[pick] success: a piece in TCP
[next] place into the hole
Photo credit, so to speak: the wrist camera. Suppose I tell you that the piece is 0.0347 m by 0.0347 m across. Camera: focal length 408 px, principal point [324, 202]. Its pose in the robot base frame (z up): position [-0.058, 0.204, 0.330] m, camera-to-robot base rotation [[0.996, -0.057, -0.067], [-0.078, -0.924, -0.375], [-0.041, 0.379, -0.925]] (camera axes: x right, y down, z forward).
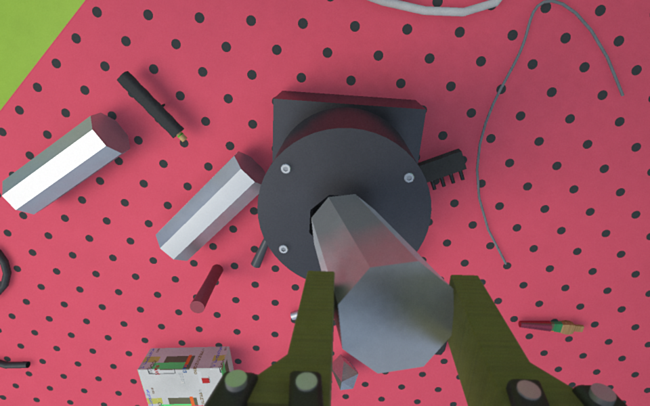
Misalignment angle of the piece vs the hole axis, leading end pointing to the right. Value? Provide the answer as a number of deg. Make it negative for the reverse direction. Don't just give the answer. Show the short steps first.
Leading end at [344, 226]
50 mm back along its center line: [363, 258]
If it were straight, that would be at [345, 277]
The difference has a component of 17.8 px to the right
At about 2.37 px/mm, that's 17.8 / 2.37 = 7.5 mm
Its back end leans asin(7.5 / 50) = 9° that way, so its leading end points to the left
Answer: -9
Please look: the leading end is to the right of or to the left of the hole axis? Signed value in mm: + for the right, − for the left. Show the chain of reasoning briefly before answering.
Leading end at [344, 226], hole at [339, 223]
Gap along the axis ≈ 17.4 mm
Pushed straight in, it lands at [344, 213]
Its miss has a component of 4.8 px to the right
Scale that way ≈ 1.72 px/mm
Offset = 4.8 / 1.72 = 2.8 mm
Answer: +2.8
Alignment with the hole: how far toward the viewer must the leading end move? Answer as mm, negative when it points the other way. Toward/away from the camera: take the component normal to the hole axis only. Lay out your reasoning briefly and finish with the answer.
Leading end at [344, 226], hole at [339, 223]
Gap along the axis ≈ 17.4 mm
Pushed straight in, it lands at [344, 213]
Its miss has a component of 9.7 px toward the viewer
Scale that way ≈ 1.56 px/mm
Offset = 9.7 / 1.56 = 6.2 mm
Answer: -6.2
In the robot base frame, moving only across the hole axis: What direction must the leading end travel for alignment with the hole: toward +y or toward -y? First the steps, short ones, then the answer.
Move to the right ≈ -2.8 mm, along [1.00, -0.07, 0.00]
Move away from the viewer ≈ 6.2 mm, along [-0.07, -1.00, 0.00]
y: -2.8 × -0.07 + 6.2 × -1.0 = -6.0 mm
Answer: -y
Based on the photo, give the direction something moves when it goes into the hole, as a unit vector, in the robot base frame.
[0.00, 0.00, -1.00]
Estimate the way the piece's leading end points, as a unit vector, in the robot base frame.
[-0.16, -0.16, -0.97]
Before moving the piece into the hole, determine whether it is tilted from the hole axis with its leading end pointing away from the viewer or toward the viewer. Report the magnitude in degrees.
away, 10°
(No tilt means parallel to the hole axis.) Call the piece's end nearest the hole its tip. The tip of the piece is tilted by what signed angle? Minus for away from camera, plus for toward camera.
-10°
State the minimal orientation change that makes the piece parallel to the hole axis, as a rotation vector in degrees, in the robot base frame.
[9, -9, 0]
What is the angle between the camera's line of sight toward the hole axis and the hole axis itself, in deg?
25°
